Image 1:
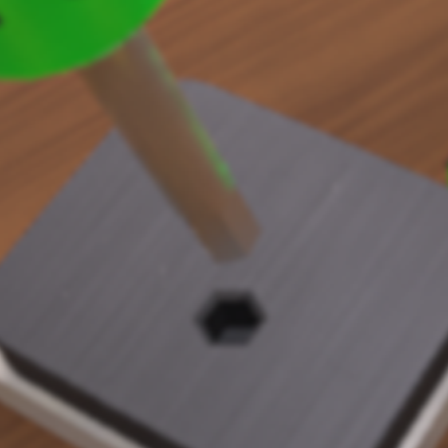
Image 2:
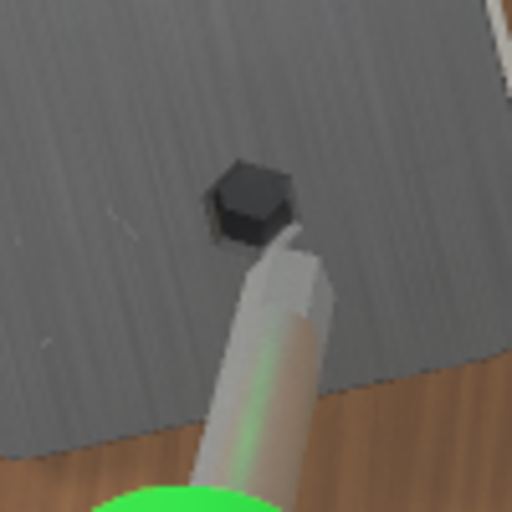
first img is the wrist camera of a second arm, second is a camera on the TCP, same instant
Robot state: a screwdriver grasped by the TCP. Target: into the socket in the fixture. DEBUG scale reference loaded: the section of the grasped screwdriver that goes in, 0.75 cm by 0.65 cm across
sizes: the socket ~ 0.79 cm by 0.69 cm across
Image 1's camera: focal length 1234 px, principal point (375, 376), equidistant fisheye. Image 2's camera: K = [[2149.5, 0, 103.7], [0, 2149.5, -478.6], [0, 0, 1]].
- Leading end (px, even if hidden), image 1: (232, 239)
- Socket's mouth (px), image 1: (230, 318)
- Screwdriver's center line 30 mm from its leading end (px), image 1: (128, 78)
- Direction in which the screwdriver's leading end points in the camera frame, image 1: [0.24, 0.42, 0.87]
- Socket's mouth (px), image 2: (252, 211)
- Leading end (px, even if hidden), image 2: (291, 283)
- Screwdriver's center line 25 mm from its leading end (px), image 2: (249, 463)
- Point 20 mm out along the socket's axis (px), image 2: (249, 292)
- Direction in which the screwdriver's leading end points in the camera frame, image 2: [0.20, -0.18, 0.96]
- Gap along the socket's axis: 21 mm
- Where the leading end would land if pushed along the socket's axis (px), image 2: (290, 200)
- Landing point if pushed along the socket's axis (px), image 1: (254, 328)

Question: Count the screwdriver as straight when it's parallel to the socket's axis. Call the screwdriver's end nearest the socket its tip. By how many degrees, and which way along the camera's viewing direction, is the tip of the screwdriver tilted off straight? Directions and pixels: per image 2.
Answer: 9.5° toward the camera

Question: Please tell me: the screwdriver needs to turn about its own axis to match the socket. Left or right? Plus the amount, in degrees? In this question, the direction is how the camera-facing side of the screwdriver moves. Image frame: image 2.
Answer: Right, 6.0°

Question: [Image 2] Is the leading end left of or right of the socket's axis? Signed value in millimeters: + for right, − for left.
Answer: 3

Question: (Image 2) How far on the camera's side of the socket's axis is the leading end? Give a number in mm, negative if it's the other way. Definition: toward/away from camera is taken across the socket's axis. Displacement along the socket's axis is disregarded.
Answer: 1

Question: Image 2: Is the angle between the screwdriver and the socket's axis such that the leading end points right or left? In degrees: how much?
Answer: Right, 7.0°
